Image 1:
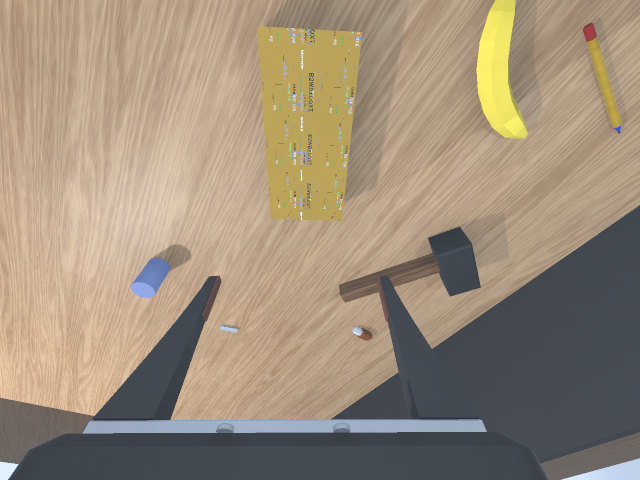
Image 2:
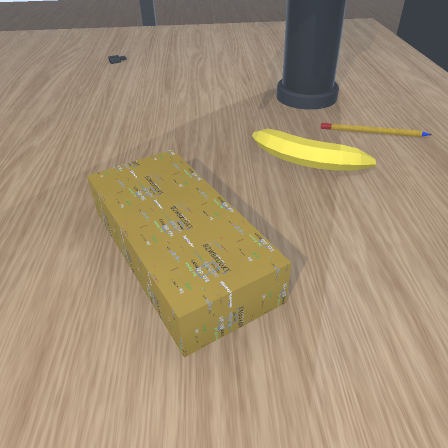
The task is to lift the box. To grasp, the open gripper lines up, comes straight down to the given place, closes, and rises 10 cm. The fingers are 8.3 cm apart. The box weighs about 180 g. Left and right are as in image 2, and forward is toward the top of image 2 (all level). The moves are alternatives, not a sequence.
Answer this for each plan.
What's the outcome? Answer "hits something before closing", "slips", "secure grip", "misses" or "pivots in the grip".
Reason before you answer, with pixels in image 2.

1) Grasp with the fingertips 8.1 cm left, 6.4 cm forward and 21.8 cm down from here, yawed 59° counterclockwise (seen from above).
Open fingertips: (114, 183) and (98, 236)
Their height above the table: 0.9 cm
Way in: clear.
The fingers overlap it by 3.4 cm from their tips.
They meet a corner or a slope.
That's too steep for friction to hold.
Answer: slips

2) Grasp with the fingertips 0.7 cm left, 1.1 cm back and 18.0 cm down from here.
Open fingertips: (122, 248) and (219, 207)
Their height above the table: 4.7 cm
Way in: clear.
Between the pads: nothing. They close 0.4 cm short of it.
Answer: misses
